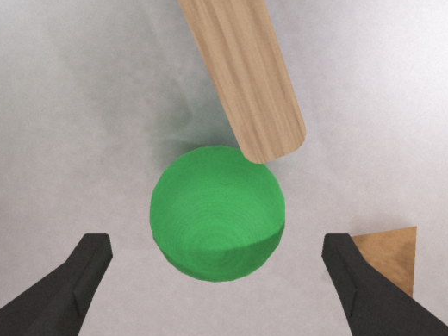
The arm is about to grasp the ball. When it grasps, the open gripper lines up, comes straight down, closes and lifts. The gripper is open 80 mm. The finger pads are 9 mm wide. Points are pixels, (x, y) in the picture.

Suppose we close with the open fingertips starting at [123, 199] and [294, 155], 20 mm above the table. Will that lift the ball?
Yes.
